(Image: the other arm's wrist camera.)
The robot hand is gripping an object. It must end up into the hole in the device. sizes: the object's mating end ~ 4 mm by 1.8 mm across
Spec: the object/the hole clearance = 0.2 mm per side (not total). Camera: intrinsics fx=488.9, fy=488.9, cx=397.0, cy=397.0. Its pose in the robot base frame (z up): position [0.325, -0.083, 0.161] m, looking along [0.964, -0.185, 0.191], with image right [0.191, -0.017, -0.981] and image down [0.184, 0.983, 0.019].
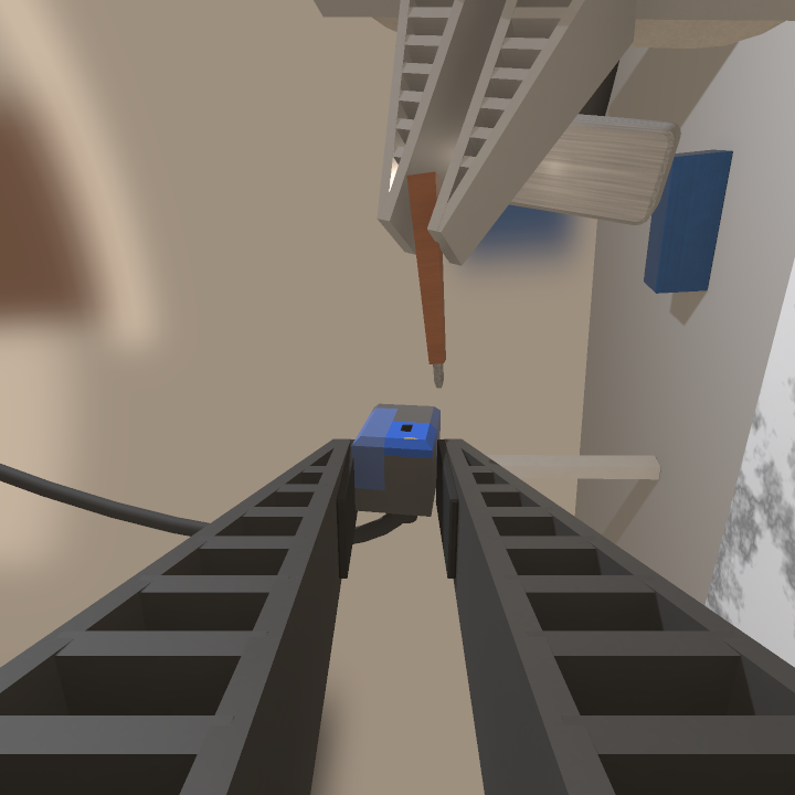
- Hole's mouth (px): (406, 427)
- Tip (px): (439, 386)
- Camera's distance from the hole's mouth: 11.8 cm
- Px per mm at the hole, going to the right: 4.2
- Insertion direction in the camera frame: [0.01, 0.95, 0.33]
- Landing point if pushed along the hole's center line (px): (438, 434)
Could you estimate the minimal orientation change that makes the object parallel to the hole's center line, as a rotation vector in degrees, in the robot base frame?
[5, -3, -2]
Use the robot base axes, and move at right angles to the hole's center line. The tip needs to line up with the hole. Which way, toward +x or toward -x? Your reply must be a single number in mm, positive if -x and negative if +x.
-2.1
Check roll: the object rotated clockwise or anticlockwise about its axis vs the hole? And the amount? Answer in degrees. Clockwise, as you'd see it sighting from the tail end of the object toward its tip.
Can't tell exactly from this view: somewhere between 17° clockwise and 13° anticlockwise. I'd look again from closer, or from another side.
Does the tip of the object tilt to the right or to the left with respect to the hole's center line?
Right
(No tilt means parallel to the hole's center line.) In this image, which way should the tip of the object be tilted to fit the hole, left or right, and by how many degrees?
Left, 5 degrees
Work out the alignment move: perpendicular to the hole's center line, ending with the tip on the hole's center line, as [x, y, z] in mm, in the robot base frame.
[2.1, -1.9, 7.9]
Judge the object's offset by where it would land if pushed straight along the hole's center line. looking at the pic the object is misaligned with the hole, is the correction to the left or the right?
to the left
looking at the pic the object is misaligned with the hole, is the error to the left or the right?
to the right
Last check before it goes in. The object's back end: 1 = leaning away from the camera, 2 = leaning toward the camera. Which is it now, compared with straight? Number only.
1
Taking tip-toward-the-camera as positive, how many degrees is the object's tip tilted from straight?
3 degrees
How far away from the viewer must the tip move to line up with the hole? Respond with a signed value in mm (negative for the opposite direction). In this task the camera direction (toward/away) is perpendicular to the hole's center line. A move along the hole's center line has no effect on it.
3.7
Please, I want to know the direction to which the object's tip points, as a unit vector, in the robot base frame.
[0.45, 0.89, -0.02]
